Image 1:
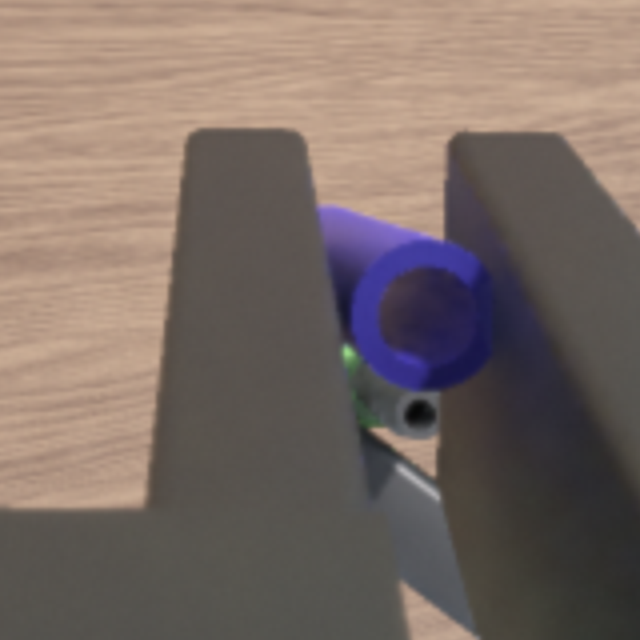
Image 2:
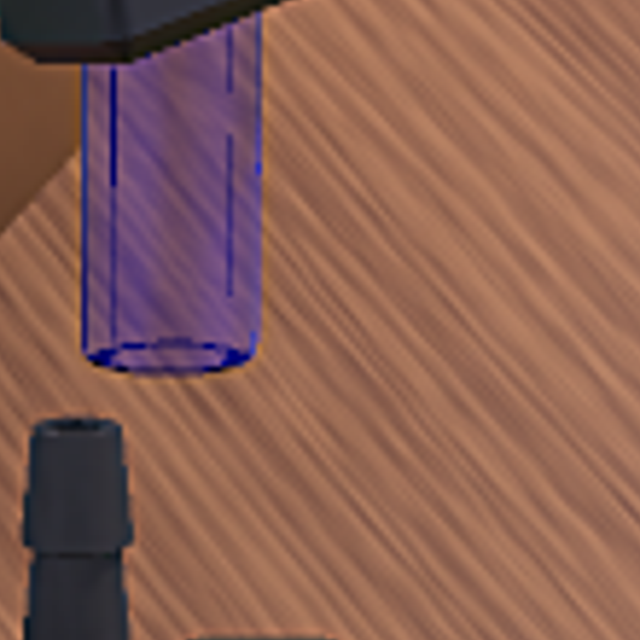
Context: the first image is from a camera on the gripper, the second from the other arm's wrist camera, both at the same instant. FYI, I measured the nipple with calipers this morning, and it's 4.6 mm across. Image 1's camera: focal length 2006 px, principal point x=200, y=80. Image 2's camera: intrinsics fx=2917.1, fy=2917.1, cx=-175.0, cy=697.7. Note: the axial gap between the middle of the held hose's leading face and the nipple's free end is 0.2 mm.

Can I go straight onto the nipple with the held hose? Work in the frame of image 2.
No. Shift the held hose 4 mm left and 12 mm toward the camera. Then slide it straight on.
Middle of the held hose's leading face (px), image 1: x=328, y=259
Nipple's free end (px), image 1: x=420, y=415
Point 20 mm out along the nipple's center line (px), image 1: x=474, y=461
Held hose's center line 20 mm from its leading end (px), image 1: x=367, y=282
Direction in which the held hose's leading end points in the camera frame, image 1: [-0.06, 0.02, 1.00]
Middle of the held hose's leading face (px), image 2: x=169, y=358
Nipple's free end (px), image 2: x=76, y=426
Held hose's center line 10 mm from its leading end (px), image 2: x=171, y=123
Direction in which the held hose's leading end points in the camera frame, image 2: [0.03, 0.95, 0.32]
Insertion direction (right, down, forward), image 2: [0.03, 0.95, 0.32]
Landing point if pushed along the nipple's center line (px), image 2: x=169, y=362
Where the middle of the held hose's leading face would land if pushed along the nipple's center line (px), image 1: x=327, y=259
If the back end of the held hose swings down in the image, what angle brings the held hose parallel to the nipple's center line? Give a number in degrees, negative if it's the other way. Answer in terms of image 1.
0
